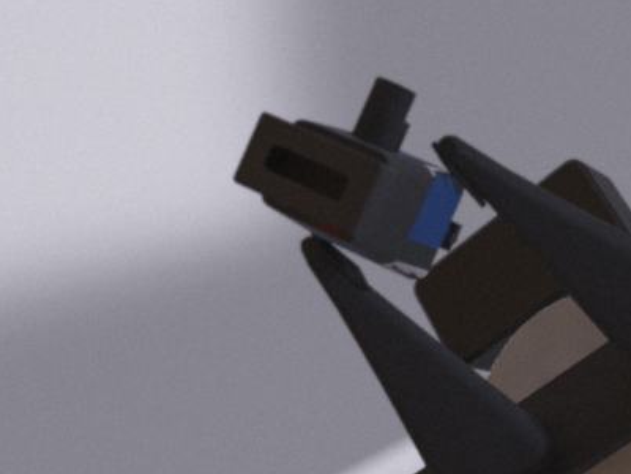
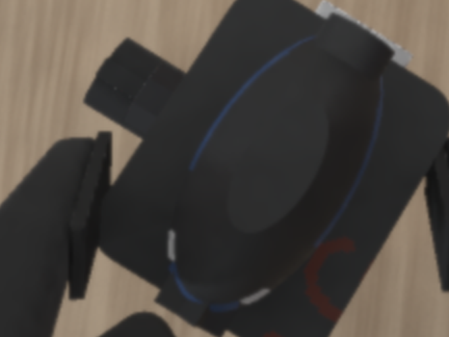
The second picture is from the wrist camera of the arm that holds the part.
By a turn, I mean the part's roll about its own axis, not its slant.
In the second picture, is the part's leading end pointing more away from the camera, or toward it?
away
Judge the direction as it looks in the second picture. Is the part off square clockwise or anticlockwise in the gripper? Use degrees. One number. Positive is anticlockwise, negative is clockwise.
-31
